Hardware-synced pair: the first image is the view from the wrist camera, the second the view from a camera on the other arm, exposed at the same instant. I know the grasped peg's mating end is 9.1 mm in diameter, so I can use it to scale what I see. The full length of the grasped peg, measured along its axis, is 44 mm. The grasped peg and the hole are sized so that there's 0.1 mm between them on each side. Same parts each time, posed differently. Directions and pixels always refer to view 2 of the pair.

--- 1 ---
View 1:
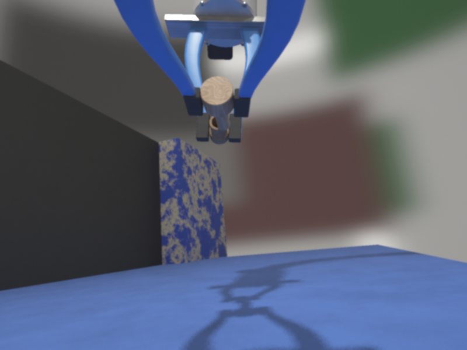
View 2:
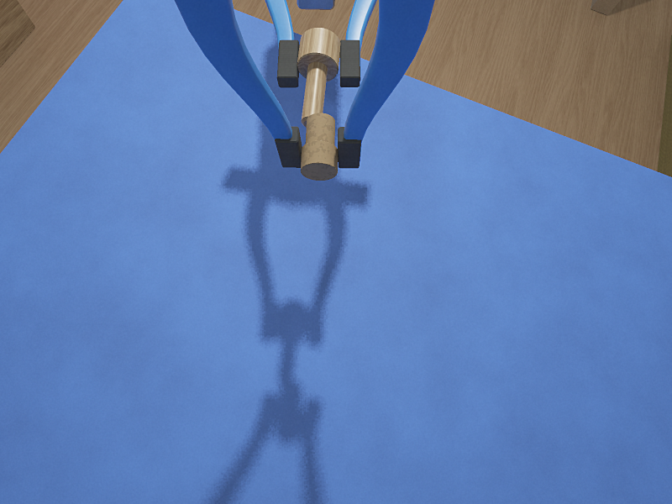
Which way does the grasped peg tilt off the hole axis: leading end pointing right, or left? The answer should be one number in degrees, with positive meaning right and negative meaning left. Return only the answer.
-3
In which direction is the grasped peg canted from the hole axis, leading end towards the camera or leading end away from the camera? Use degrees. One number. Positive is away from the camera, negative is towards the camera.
0

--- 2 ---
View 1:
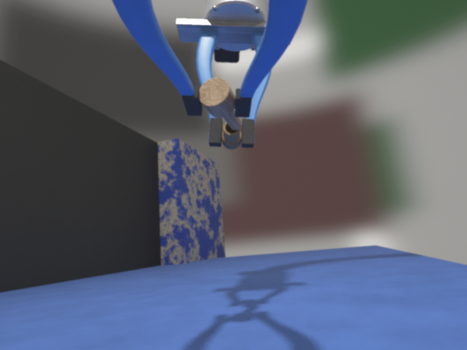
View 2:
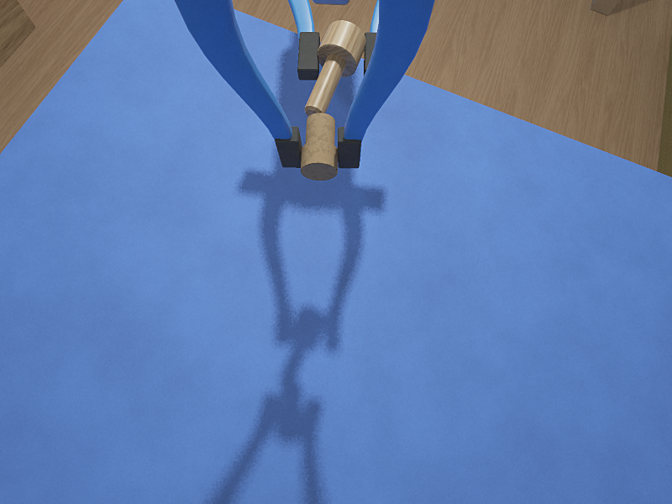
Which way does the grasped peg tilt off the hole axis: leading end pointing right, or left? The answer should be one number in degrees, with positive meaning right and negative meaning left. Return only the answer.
-18
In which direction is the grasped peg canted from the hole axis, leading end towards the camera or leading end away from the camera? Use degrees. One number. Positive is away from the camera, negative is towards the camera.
1

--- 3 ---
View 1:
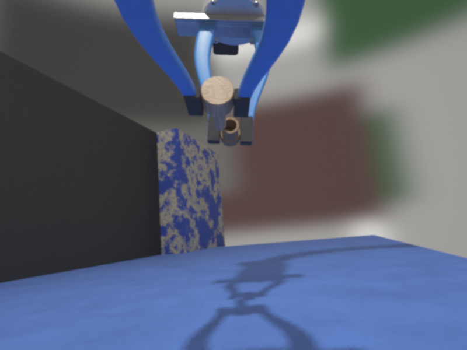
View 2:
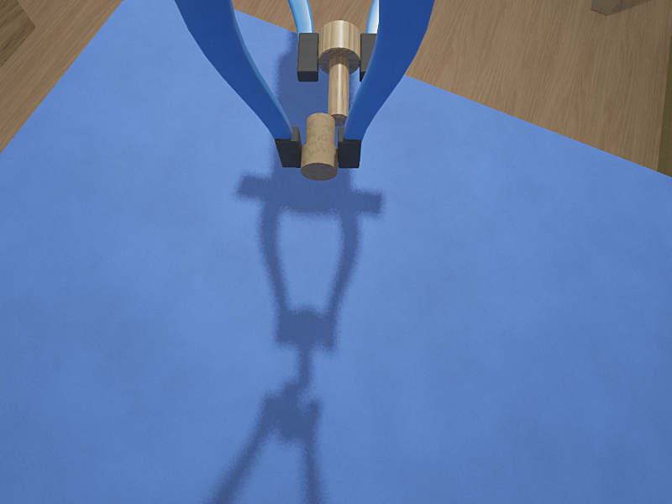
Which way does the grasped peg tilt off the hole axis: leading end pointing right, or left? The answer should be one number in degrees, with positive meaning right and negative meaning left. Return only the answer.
0
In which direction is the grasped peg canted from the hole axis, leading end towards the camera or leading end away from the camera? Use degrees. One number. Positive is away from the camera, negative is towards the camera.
3
